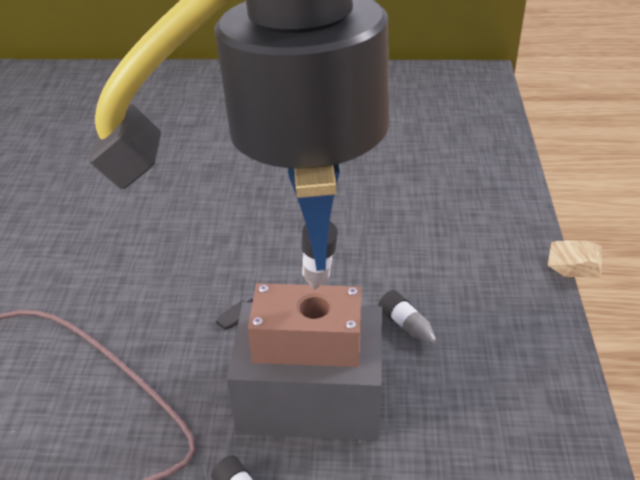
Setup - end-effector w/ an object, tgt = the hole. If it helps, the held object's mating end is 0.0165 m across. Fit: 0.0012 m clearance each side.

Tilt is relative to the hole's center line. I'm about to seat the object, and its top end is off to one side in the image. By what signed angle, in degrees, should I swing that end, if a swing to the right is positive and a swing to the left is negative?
-4°
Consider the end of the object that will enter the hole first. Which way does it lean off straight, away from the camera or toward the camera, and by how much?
Away from the camera, 10°
